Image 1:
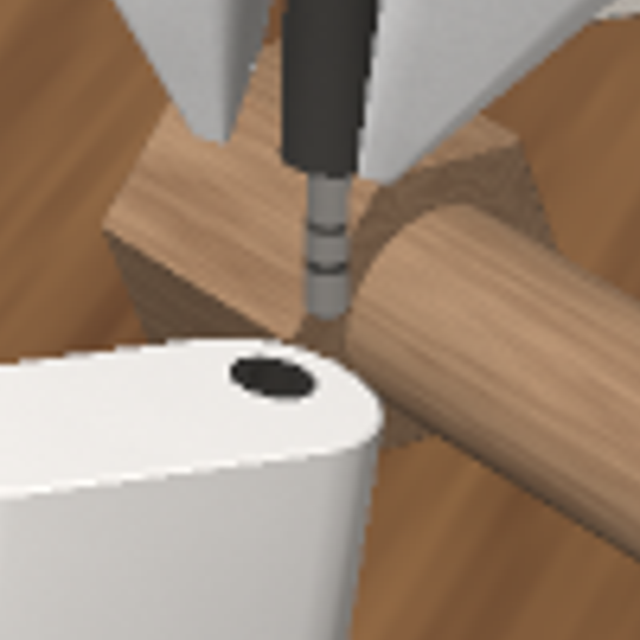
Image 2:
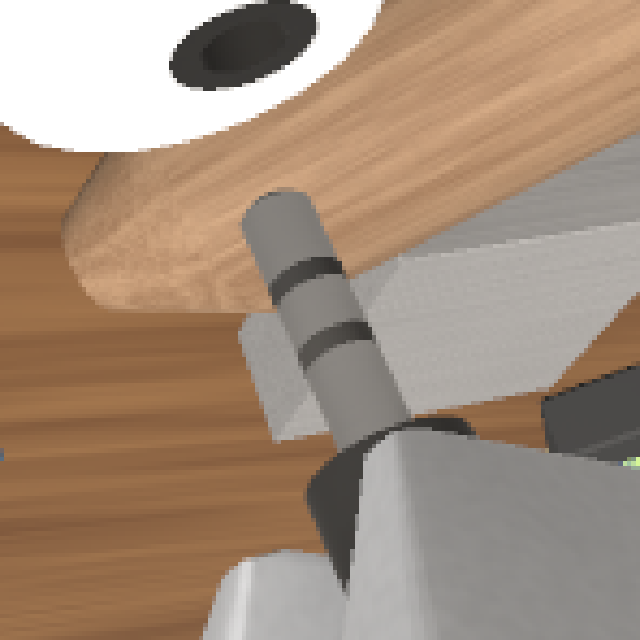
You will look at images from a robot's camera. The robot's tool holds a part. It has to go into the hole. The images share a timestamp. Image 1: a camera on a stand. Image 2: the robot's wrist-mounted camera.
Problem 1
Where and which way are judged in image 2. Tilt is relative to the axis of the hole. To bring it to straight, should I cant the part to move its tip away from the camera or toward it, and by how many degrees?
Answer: Tip toward the camera, 5.2°
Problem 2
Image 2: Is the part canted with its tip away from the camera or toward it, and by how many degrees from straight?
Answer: Tip away from the camera, 5.2°
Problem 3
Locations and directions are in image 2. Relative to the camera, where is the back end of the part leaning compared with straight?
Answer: Toward the camera
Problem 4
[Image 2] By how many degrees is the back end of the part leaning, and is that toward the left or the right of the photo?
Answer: 3.9°, toward the right.
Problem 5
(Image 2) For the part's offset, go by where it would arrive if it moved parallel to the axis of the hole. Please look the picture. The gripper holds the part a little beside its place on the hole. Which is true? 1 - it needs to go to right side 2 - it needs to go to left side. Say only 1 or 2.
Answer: 1
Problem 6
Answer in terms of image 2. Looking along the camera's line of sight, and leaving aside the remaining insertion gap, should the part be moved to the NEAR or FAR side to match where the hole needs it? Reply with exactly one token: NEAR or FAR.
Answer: NEAR
